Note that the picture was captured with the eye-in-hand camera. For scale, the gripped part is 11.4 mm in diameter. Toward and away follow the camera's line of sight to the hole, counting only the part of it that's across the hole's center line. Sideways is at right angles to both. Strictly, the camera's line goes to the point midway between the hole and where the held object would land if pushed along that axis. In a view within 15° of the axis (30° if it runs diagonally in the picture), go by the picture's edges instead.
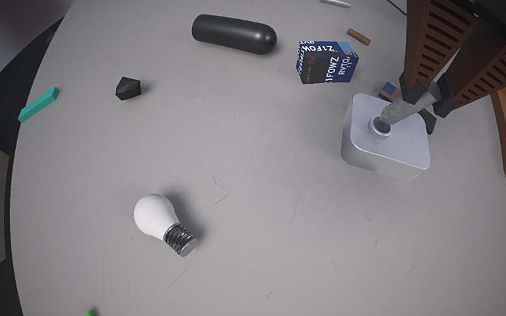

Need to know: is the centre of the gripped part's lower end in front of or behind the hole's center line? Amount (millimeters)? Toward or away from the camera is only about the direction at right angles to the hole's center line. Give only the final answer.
0.1 mm behind
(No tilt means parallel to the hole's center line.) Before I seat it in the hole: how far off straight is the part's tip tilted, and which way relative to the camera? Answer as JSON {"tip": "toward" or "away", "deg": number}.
{"tip": "away", "deg": 4}
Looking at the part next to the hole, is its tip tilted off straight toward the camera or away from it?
Its tip is tilted off away from the camera.
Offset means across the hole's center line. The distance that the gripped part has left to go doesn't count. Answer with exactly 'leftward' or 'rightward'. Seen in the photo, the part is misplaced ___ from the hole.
leftward
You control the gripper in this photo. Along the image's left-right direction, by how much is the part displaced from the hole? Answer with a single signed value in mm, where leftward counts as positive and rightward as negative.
+1.5 mm
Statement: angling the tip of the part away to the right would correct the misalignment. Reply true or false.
true
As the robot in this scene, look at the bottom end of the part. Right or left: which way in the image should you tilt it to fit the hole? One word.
right
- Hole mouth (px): (382, 124)
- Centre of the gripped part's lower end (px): (382, 119)
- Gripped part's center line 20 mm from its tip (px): (403, 107)
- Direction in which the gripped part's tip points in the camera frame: [-0.16, 0.14, 0.98]
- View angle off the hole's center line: 46°
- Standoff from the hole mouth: 3.8 mm
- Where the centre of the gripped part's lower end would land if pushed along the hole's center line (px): (380, 123)
